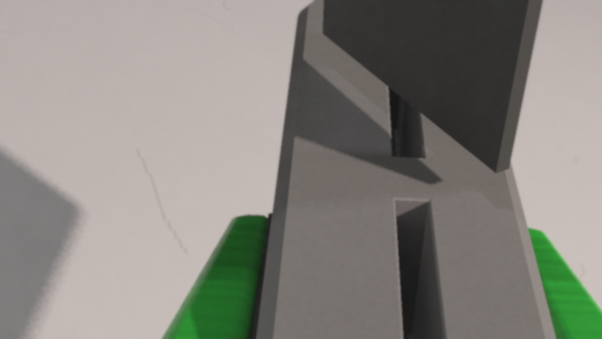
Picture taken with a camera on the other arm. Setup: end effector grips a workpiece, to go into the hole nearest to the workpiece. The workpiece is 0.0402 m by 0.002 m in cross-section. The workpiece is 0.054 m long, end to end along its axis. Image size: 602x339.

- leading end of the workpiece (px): [405, 95]
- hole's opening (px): [401, 77]
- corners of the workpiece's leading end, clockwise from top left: [322, 34], [334, 32], [508, 170], [495, 174]
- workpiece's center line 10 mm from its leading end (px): [412, 24]
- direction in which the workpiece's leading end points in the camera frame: [-0.07, 0.79, 0.61]
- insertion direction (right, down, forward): [-0.07, 0.79, 0.61]
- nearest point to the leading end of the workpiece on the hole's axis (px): [404, 49]
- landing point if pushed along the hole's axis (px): [402, 124]
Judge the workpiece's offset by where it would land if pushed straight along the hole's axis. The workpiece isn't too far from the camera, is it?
No, it isn't.
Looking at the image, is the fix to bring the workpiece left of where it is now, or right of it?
The fix is to bring it left.
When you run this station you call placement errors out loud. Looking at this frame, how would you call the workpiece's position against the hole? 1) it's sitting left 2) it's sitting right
2
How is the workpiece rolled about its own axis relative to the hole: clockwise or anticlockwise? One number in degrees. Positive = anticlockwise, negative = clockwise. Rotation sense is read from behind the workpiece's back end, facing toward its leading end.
32
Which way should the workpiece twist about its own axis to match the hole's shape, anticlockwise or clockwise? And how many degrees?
clockwise, 32 degrees
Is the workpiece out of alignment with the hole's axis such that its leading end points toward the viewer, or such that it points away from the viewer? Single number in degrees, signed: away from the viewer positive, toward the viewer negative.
0
